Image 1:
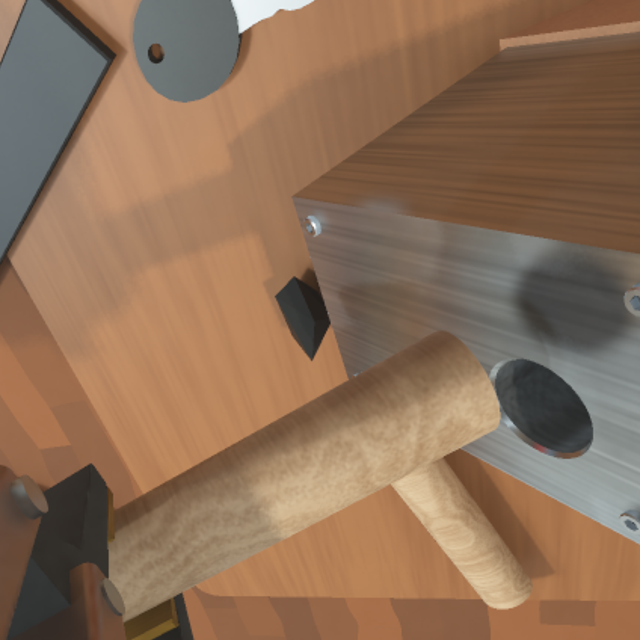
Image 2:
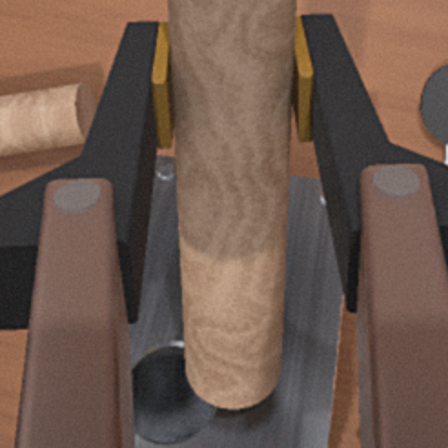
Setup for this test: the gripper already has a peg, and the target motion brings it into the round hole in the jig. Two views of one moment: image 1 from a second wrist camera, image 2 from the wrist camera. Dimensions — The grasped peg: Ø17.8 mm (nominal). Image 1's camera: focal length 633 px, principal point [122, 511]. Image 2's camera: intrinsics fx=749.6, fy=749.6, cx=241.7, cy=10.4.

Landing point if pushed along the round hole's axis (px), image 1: [516, 343]
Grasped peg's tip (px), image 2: [233, 363]
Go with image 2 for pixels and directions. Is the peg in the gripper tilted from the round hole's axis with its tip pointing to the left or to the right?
Left
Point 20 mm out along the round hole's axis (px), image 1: [437, 478]
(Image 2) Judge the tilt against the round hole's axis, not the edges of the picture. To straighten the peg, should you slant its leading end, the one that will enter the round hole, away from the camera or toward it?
away
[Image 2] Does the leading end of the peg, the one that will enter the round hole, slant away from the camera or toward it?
toward
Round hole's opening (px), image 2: [170, 390]
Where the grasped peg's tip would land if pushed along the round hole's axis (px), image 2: [234, 388]
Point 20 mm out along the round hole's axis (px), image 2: [162, 340]
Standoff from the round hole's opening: 10.2 mm
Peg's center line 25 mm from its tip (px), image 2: [233, 267]
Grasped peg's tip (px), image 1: [463, 381]
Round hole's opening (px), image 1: [537, 409]
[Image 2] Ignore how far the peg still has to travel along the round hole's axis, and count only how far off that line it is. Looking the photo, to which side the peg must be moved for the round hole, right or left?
Left
